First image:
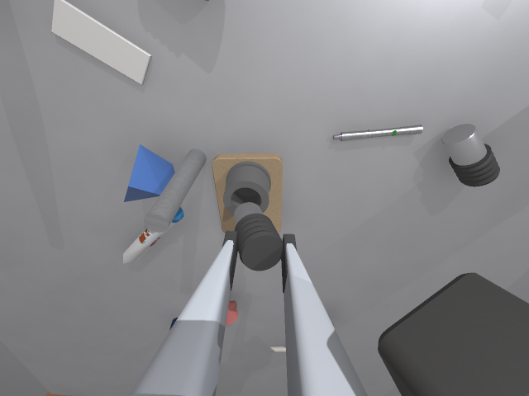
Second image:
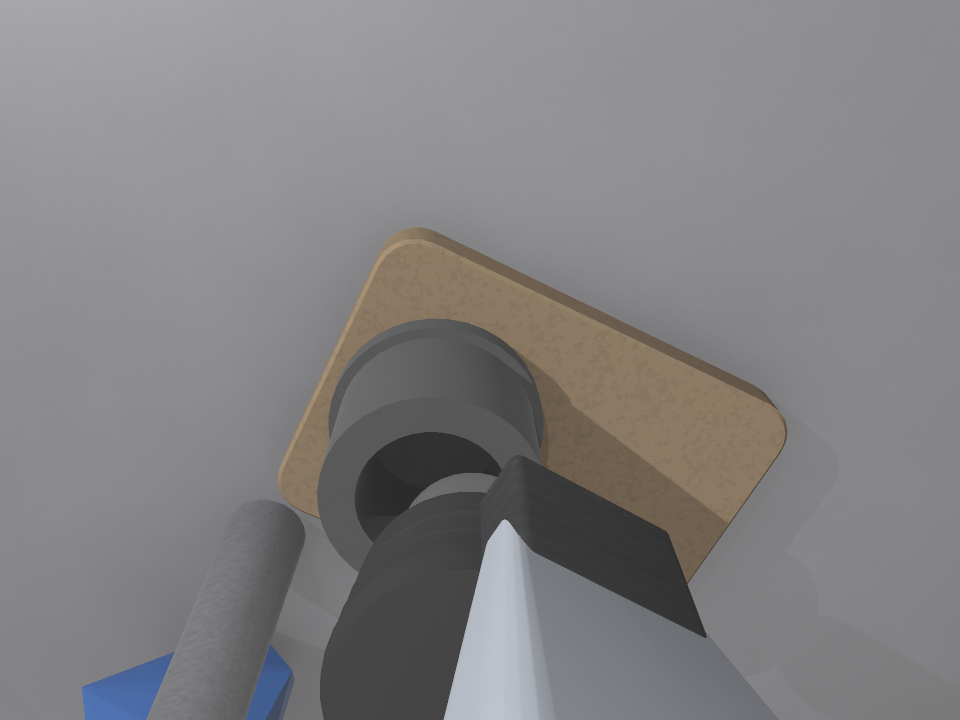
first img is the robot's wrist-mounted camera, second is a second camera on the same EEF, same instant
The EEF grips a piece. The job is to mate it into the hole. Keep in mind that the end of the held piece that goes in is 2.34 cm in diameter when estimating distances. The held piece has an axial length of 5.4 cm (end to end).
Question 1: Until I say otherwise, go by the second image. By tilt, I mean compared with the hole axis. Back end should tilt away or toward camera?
away
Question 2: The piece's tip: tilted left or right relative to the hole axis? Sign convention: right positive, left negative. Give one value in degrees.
2
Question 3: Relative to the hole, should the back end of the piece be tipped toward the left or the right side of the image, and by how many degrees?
Toward the right side, 2 degrees
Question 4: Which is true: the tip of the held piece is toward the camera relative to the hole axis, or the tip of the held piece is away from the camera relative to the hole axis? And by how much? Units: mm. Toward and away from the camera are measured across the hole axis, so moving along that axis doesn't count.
Away, 1 mm
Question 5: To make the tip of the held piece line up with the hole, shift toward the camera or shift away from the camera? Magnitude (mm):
Toward, 1 mm
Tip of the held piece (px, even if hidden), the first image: (247, 214)
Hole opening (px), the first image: (246, 200)
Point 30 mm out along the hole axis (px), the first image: (242, 223)
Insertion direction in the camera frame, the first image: [0.01, -0.56, 0.83]
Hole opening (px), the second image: (432, 501)
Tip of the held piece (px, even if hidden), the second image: (471, 542)
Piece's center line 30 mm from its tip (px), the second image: (468, 612)
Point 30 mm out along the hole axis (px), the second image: (426, 616)
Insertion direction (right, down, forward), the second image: [-0.02, -0.37, 0.93]
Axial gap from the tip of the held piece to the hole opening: 10 mm
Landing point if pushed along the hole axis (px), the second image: (471, 507)
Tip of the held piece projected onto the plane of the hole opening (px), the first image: (248, 207)
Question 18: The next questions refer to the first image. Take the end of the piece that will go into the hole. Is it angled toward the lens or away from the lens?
Away from the lens
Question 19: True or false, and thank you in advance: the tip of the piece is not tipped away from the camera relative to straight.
False
